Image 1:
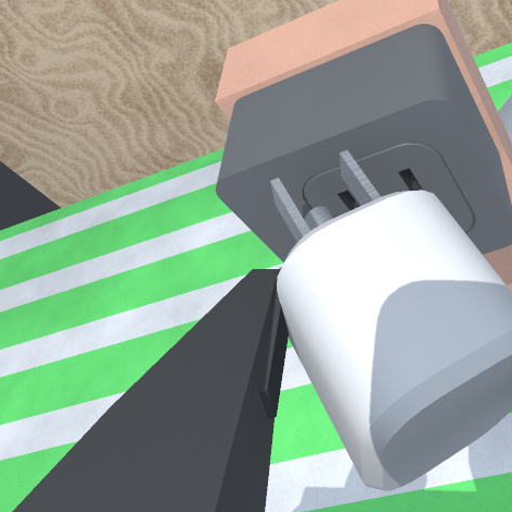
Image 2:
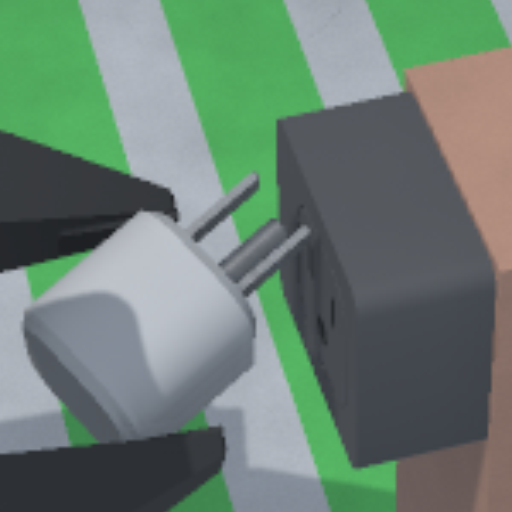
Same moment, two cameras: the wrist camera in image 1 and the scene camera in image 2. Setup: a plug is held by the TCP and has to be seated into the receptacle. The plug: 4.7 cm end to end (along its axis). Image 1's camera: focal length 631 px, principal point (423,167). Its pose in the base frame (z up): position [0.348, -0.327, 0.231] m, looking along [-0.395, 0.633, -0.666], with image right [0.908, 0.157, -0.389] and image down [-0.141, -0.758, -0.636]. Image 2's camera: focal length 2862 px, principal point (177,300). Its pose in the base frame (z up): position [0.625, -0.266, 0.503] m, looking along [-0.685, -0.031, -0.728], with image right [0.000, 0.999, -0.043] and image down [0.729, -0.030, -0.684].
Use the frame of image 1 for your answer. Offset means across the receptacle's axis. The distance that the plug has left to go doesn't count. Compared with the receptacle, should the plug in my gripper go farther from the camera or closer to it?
It should go farther from the camera.

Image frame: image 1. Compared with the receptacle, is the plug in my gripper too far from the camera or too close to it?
It's too close to the camera.

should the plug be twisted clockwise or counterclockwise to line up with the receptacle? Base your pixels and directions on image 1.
counterclockwise

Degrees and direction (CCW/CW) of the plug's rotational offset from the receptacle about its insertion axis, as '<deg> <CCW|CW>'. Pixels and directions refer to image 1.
24 CW

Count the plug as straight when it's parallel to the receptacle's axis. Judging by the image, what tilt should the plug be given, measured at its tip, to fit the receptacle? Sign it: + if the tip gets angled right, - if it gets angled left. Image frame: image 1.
28°

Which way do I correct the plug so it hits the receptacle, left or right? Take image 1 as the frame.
right

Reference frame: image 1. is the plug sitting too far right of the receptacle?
no

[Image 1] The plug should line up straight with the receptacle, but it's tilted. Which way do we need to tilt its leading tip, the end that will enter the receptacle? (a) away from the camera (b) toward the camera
a

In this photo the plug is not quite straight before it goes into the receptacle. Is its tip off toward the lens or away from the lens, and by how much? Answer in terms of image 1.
Toward the lens, 4°
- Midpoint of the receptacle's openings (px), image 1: (392,208)
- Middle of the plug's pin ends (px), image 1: (312,193)
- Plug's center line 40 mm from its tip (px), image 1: (432,382)
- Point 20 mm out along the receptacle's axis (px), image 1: (397,294)
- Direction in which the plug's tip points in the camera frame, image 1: [-0.53, -0.66, 0.53]
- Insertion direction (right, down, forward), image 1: [-0.08, -0.70, 0.71]
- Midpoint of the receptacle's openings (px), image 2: (322,307)
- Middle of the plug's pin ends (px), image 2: (282,215)
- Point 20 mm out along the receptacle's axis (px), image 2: (208,332)
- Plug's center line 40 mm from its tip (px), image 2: (104,369)
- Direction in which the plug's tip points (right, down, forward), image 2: [0.74, -0.64, 0.19]
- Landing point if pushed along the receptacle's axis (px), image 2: (305,210)
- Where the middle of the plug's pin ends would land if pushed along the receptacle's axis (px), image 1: (313,177)
